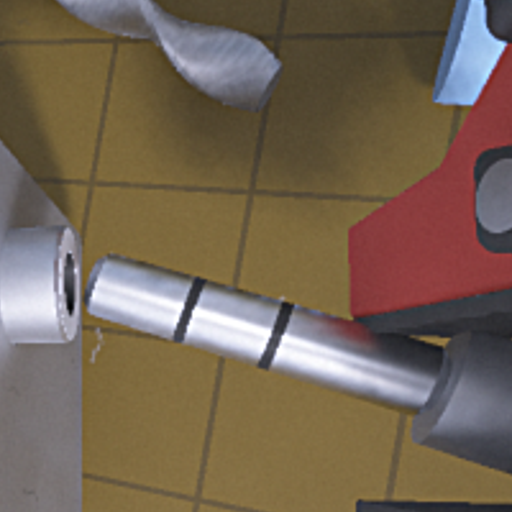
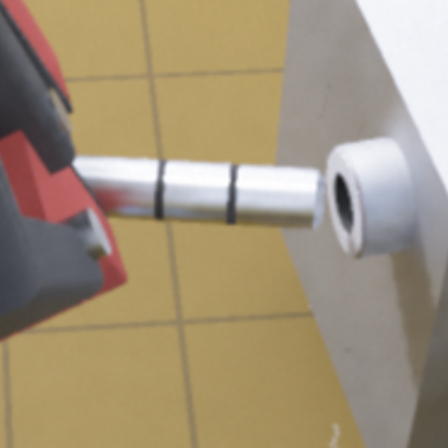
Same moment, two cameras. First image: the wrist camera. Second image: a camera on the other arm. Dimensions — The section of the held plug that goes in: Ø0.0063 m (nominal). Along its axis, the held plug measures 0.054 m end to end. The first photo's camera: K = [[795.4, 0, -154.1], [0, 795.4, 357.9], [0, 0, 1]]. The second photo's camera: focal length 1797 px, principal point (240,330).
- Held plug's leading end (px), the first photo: (91,280)
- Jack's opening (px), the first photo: (69,283)
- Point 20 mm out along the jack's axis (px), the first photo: (294,272)
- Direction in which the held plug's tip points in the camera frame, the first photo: [-0.85, -0.33, 0.40]
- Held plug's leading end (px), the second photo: (323,200)
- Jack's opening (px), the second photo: (344,203)
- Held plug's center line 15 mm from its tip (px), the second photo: (181,191)
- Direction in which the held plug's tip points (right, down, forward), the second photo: [1.00, 0.06, -0.03]
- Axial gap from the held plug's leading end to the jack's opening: 2.3 mm
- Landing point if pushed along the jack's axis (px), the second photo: (345,196)
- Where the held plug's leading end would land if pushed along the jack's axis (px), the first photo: (67,282)
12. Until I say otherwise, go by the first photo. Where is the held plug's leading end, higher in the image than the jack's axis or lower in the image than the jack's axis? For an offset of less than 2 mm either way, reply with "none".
none
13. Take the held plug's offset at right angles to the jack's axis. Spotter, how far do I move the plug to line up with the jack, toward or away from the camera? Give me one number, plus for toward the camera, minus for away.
-1.1 mm
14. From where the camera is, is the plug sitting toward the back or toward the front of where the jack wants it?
front
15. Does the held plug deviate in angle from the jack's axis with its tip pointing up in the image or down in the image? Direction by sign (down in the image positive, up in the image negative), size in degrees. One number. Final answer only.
-20
